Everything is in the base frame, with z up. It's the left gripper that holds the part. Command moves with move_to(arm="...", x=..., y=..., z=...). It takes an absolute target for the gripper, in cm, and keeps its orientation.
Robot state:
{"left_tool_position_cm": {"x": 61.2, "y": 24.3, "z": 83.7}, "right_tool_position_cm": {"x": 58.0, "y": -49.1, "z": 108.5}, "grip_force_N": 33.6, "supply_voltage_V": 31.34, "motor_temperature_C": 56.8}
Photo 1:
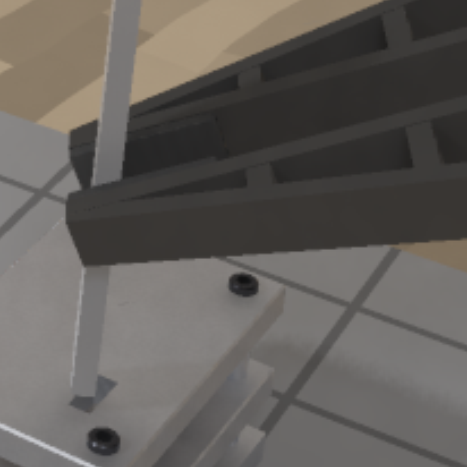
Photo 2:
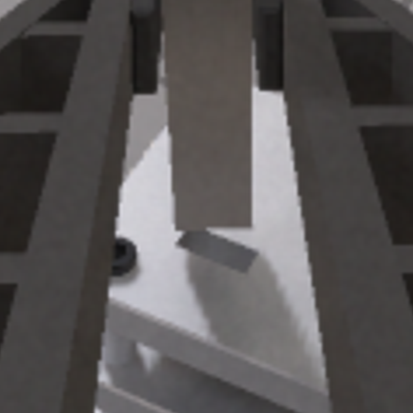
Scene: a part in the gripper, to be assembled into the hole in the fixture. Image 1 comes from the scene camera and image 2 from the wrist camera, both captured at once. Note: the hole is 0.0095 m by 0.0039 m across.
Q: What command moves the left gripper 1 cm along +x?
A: move_to(arm="left", x=62.2, y=24.3, z=83.7)
